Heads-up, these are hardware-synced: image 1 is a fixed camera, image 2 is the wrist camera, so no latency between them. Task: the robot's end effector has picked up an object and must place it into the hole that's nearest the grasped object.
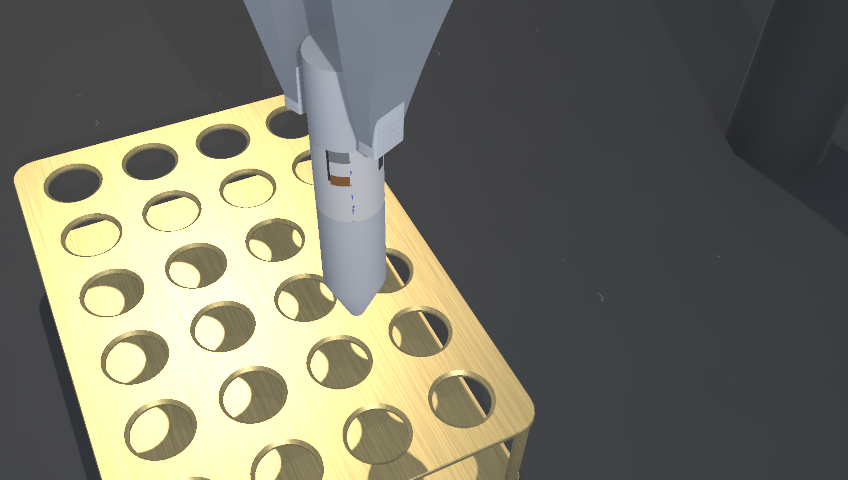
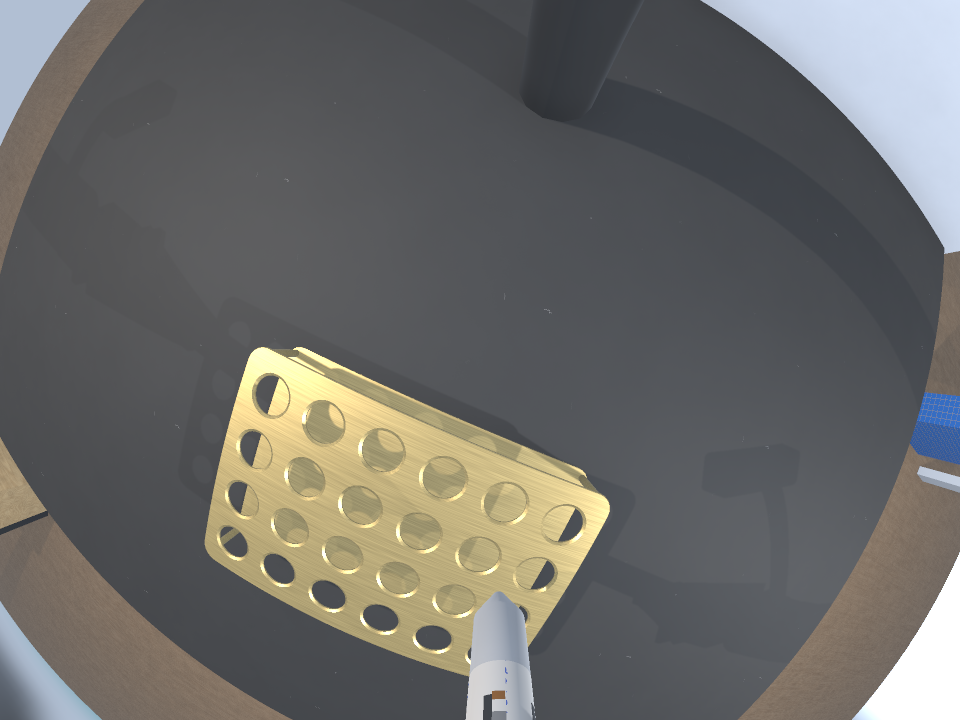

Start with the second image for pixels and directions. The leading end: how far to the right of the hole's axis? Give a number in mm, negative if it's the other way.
9.1
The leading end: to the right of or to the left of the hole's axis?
right
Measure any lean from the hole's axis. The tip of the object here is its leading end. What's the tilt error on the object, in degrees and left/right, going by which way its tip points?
2° right
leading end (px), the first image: [356, 310]
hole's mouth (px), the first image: [339, 361]
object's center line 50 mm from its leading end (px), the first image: [350, 207]
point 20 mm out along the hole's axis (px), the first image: [338, 329]
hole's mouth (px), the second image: [478, 556]
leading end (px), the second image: [498, 595]
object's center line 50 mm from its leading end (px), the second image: [499, 671]
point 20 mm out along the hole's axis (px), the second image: [478, 575]
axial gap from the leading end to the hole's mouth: 39.1 mm
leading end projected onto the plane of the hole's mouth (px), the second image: [495, 555]
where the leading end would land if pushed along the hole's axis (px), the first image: [357, 373]
